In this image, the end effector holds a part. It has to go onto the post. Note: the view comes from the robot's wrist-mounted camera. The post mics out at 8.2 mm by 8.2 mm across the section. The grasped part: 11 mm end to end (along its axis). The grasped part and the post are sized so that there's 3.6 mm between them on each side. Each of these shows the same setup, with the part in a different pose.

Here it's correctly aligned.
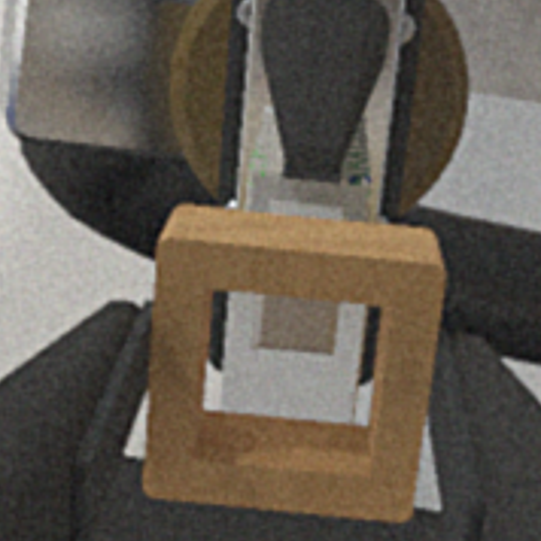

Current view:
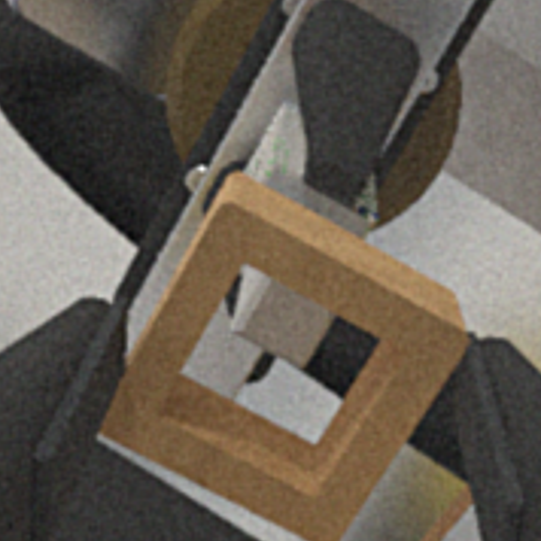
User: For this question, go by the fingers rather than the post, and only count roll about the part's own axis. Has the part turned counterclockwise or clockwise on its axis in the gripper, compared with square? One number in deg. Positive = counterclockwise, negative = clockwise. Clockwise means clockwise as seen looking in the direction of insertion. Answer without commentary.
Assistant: -24
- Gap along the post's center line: 9.8 mm

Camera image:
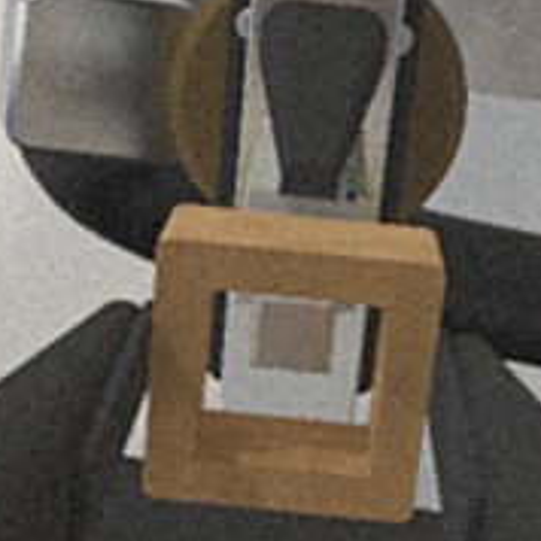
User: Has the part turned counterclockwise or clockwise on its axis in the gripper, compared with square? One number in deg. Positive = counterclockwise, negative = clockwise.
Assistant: 0
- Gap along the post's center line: 6.9 mm

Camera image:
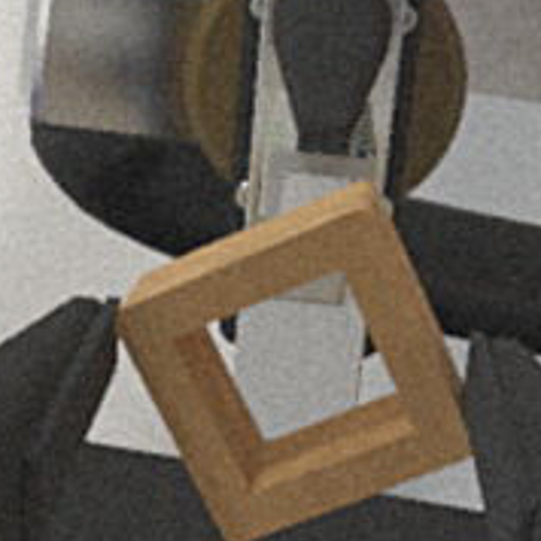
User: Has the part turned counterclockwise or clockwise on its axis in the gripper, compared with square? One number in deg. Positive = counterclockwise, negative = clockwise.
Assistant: +30
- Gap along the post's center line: 22.4 mm
